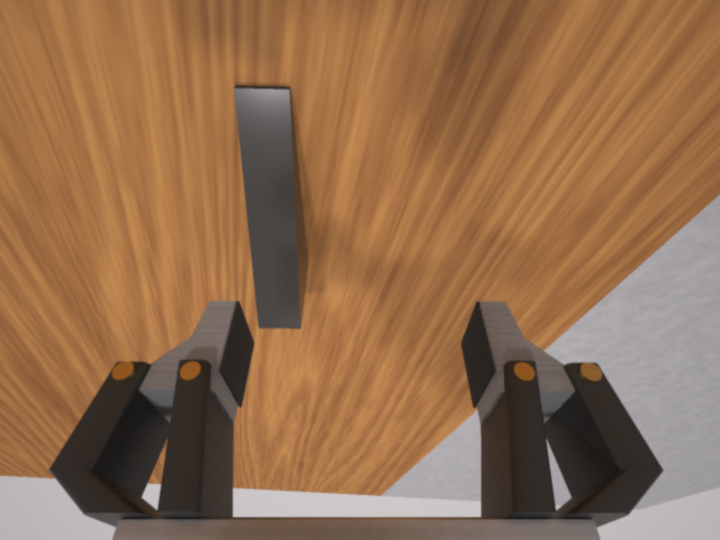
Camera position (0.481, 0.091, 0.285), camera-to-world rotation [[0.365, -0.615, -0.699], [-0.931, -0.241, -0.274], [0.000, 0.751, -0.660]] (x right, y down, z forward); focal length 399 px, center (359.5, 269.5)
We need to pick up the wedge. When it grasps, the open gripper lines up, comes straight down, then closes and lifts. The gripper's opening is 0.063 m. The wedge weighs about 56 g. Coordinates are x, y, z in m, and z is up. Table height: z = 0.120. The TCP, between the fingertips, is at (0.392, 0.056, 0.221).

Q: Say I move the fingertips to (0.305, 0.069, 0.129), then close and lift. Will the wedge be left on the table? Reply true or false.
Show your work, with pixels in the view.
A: Open fingertips: (230, 263) and (338, 264)
Their height above the table: 0.009 m
Way in: clear.
The fingers overlap it by 0.039 m from their tips.
Width at the pads: 0.024 m
Once gripped, the pads press on it about 5° from head-on.
Weight: about 56 g
Center of mass: (278, 235), 0.032 m horizontally from the middle of where it's gripped
The pads can hold that.
Answer: false
